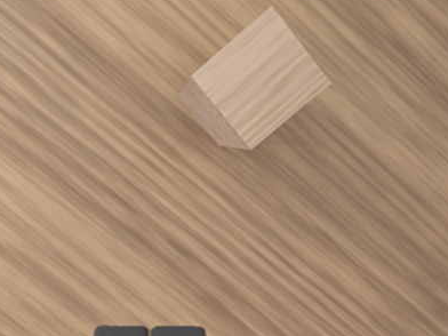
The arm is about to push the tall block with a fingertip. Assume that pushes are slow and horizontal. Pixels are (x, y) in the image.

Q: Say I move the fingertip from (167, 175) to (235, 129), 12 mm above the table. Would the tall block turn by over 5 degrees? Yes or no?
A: Yes
